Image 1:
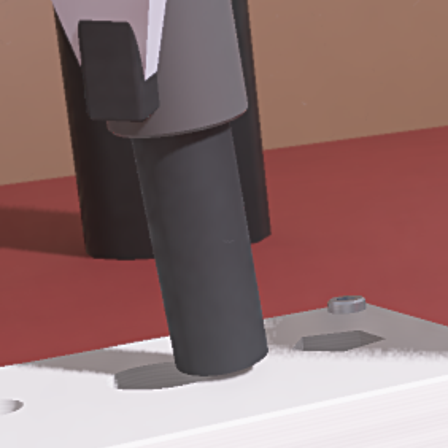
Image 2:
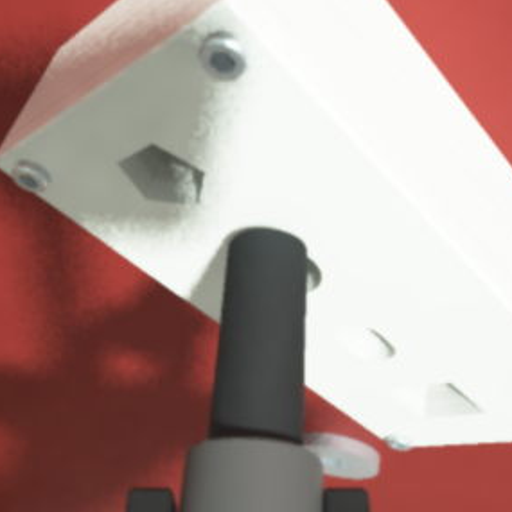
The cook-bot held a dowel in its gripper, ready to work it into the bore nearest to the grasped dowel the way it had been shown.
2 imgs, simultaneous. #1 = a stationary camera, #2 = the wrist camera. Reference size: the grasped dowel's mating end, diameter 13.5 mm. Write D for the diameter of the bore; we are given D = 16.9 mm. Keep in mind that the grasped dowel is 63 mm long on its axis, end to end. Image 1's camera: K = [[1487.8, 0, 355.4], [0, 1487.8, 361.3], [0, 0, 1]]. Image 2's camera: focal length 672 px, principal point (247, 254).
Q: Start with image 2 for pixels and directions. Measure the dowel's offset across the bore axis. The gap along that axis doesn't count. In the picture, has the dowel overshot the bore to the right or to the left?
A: It has overshot to the left.
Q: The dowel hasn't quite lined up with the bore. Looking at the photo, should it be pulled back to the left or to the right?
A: It should be pulled back to the right.
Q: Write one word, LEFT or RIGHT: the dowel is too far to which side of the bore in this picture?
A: LEFT
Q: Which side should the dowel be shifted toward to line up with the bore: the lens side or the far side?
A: the far side
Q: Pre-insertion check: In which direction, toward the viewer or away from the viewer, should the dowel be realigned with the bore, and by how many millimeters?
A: Away from the viewer, 9 mm
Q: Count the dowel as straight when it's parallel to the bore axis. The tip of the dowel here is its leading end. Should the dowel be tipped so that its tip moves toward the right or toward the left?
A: Its tip should move toward the right.
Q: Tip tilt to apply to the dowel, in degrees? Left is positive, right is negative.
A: -9°
